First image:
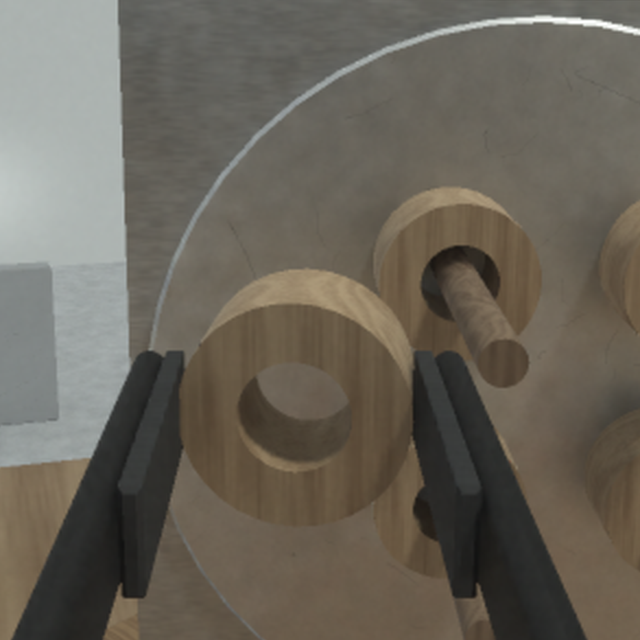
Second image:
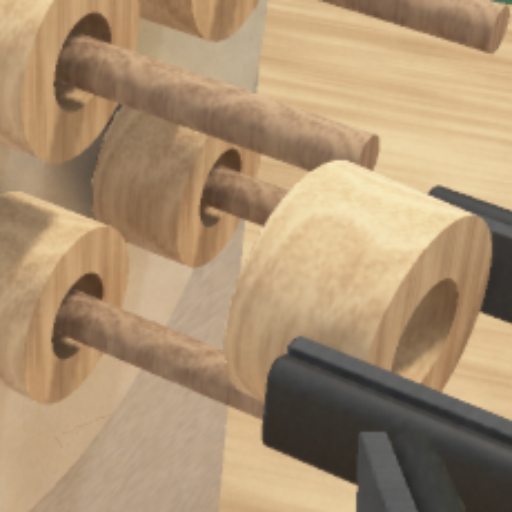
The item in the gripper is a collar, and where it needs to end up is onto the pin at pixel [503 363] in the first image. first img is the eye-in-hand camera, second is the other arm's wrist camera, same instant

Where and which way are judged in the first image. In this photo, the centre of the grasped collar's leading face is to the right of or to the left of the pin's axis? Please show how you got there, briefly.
Leading end at (307, 371), pin at (503, 363)
Gap along the axis ≈ 3.7 mm
Pushed straight on, it lands at (307, 360)
Its miss has a component of 188.2 px to the left
Scale that way ≈ 8.42 px/mm
Offset = 188.2 / 8.42 = 22.4 mm
Final answer: left
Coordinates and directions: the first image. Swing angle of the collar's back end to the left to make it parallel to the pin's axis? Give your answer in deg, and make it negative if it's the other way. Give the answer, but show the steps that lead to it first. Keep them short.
Leading end at (307, 371)
10 mm back along its center line: (298, 402)
If it were straight, that would be at (308, 402)
The difference has a component of 9.3 px to the left
At about 9.29 px/mm, that's 9.3 / 9.29 = 1.0 mm
Its back end leans asin(1.0 / 10) = 6° that way, so its leading end points to the right
Final answer: -6
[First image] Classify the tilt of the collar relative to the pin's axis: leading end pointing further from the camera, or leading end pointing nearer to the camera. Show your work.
Leading end at (307, 371)
10 mm back along its center line: (298, 402)
If it were straight, that would be at (308, 402)
The difference has a component of 2.6 px nearer to the camera
At about 8.84 px/mm, that's 2.6 / 8.84 = 0.3 mm
Its back end leans asin(0.3 / 10) = 2° that way, so its leading end points further from the camera
Final answer: further
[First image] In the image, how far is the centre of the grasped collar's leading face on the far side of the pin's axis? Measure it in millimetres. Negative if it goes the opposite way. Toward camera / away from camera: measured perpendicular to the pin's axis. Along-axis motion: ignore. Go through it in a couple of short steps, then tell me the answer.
The first image: leading end at (307, 371), pin at (503, 363)
The second image: leading end at (296, 277), pin at (367, 161)
Let g be the gap along the axis, d the offset away from the first image's camera, and s the offset to the right in the first image
s ≈ -22.4 mm
In the first image it looks -9.5 mm out along the axis: 0.37 g + 0.91 d + 0.21 s = -9.5
In the second image it looks -2.6 mm out along the axis: 0.95 g + 0.24 d + 0.2 s = -2.6
Solving: g = 3.7 mm, d = -6.8 mm
Final answer: -6.8
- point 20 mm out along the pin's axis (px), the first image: (538, 428)
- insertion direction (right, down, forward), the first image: [0.00, -0.25, 0.97]
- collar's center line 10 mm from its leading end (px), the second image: (384, 318)
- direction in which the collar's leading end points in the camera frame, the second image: [-0.79, -0.40, 0.46]
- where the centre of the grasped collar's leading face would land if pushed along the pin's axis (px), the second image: (262, 264)
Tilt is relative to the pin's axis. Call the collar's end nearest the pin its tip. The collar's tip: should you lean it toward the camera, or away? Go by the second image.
toward
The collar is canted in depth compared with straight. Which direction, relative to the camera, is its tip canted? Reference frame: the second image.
Away from the camera
